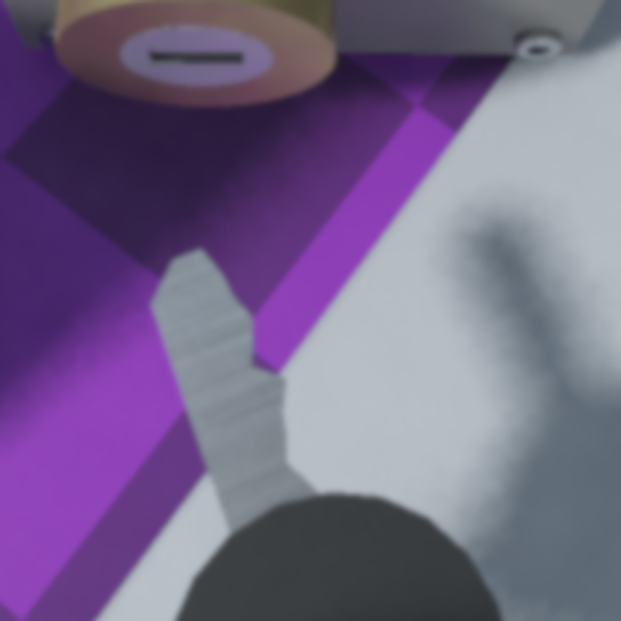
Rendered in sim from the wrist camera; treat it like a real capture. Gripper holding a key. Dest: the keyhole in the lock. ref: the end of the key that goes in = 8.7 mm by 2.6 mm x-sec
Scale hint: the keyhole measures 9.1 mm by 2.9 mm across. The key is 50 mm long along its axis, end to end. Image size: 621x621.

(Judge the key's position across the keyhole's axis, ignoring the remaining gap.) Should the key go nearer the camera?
No

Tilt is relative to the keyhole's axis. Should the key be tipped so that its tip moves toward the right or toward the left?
Its tip should move toward the right.
